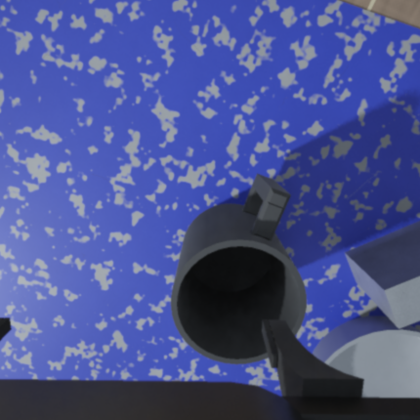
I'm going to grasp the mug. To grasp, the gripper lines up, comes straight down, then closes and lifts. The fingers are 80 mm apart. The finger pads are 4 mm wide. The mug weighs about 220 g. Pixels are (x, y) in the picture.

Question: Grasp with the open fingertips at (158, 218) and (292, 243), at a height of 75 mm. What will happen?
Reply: It's held firmly, and lifts cleanly.
